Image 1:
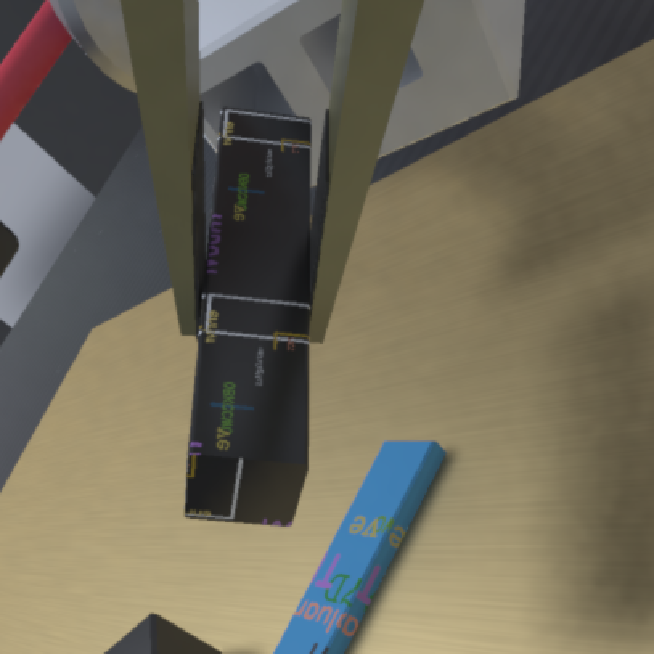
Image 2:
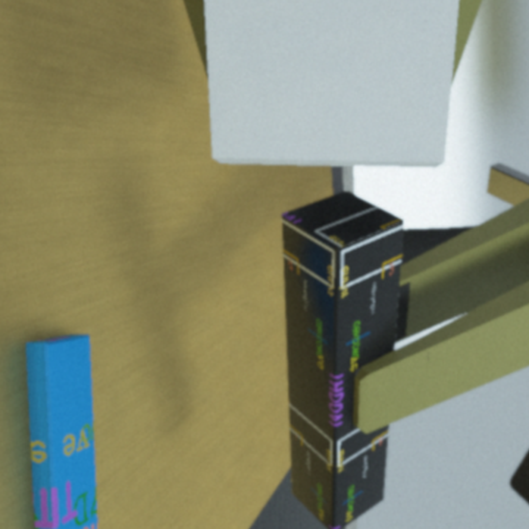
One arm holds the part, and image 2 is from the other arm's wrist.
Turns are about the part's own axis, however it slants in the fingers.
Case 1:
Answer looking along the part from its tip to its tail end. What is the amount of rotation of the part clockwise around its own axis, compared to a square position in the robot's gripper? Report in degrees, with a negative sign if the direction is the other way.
-3.7
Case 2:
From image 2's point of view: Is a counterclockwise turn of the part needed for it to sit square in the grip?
No
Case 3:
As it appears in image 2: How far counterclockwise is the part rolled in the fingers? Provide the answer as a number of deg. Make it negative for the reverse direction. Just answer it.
3.7
